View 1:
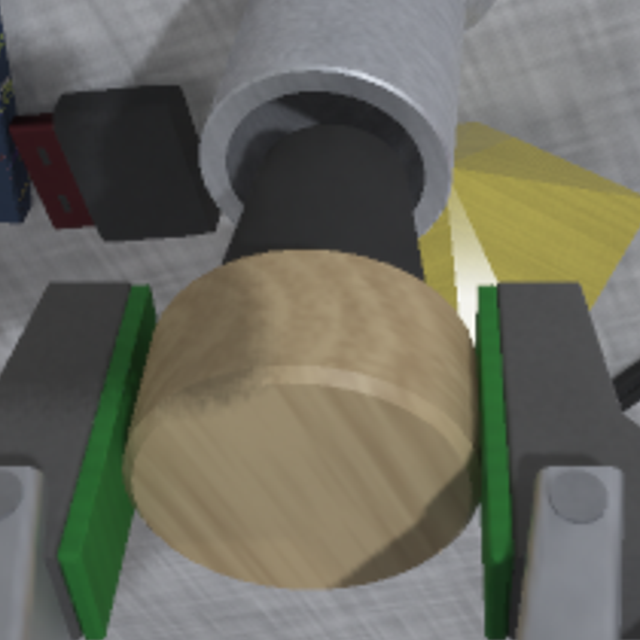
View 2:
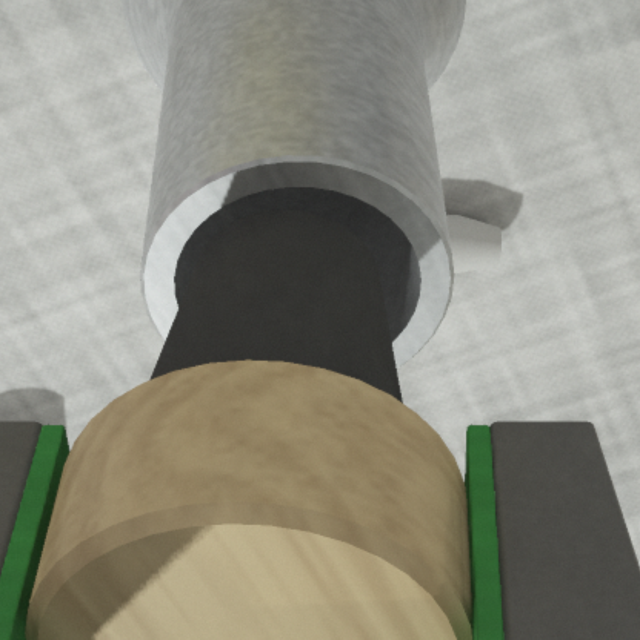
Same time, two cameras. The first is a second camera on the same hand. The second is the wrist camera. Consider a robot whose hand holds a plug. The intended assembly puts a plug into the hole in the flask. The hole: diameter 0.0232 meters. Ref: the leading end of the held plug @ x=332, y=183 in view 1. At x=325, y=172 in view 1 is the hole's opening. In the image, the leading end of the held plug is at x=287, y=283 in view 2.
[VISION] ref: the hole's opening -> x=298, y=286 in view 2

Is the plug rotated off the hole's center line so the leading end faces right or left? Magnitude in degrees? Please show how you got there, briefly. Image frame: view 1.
Leading end at x=332, y=183
30 mm back along its center line: x=313, y=386
If it were straight, that would be at x=292, y=385
The difference has a component of 19.9 px right
At about 10.5 px/mm, that's 19.9 / 10.5 = 1.9 mm
Its rear end leans asin(1.9 / 30) = 4° that way, so its leading end points left
Answer: left, 4°

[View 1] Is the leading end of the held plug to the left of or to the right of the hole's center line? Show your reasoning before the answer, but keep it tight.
Leading end at x=332, y=183, hole at x=325, y=172
Gap along the axis ≈ 0.7 mm
Pushed straight in, it lands at x=333, y=179
Its miss has a component of 9.7 px right
Scale that way ≈ 8.66 px/mm
Offset = 9.7 / 8.66 = 1.1 mm
Answer: right

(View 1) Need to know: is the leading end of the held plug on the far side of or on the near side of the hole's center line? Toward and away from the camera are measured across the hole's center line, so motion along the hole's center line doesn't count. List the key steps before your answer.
View 1: leading end at x=332, y=183, hole at x=325, y=172
View 2: leading end at x=287, y=283, hole at x=298, y=286
Let g be the gap along the axis, d the offset away from view 1's camera, and s the offset to the right in view 1
s ≈ 1.1 mm
In view 1 it looks 1.1 mm out along the axis: 0.65 g + 0.76 d = 1.1
In view 2 it looks -0.3 mm out along the axis: 0.64 g - 0.76 d - 0.13 s = -0.3
Solving: g = 0.7 mm, d = 0.8 mm
Answer: far side
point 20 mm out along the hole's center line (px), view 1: x=299, y=297
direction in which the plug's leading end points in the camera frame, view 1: [0.00, -0.60, 0.80]
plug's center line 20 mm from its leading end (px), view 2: x=272, y=438
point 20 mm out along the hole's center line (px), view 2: x=299, y=439
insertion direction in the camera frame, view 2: [-0.06, -0.60, 0.80]
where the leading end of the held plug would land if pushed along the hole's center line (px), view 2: x=287, y=279
